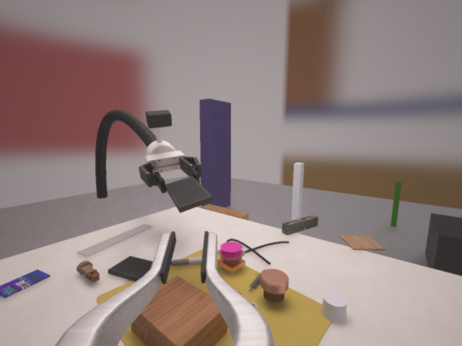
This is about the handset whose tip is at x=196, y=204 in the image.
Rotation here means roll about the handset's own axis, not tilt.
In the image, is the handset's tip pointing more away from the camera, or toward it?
toward
